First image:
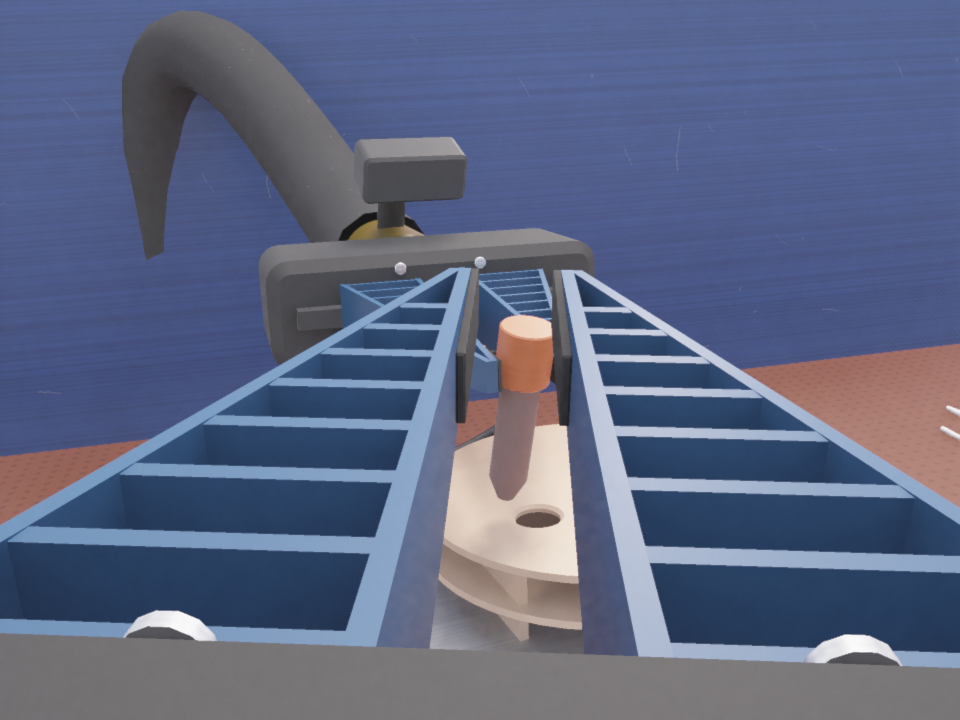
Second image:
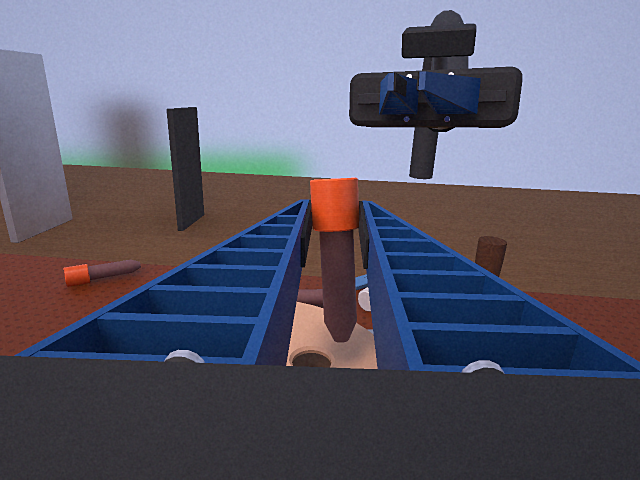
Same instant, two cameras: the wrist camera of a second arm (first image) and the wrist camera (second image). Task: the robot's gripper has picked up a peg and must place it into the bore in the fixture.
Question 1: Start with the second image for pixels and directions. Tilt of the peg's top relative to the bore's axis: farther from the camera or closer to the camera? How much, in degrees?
Farther, 11°
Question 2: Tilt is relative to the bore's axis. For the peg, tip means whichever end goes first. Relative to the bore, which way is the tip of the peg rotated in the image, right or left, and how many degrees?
Right, 5 degrees
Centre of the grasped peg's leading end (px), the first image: (505, 495)
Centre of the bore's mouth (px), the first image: (537, 515)
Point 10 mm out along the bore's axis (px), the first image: (537, 488)
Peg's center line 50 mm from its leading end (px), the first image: (523, 362)
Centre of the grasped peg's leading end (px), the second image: (341, 339)
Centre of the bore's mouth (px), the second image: (311, 359)
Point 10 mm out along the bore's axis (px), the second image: (312, 337)
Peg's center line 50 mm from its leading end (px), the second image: (335, 212)
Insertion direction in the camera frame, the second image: [-0.03, 0.94, 0.34]
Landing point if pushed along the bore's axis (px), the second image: (340, 360)
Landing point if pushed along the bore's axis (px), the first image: (506, 521)
